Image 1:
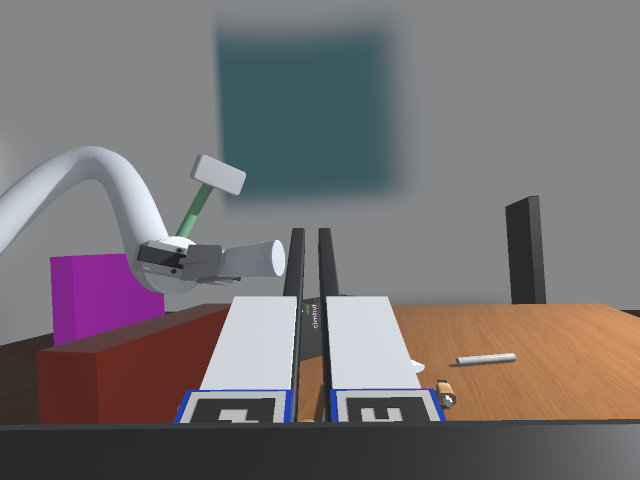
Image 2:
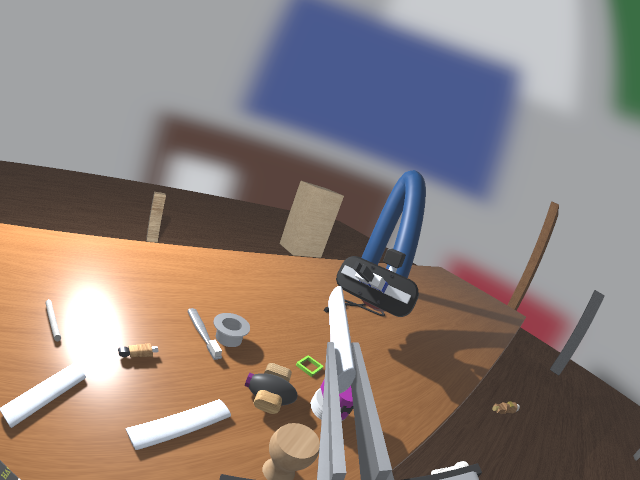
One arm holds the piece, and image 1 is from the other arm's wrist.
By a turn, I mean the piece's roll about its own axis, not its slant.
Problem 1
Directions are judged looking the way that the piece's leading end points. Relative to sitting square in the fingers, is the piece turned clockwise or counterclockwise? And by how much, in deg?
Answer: Clockwise, 17°
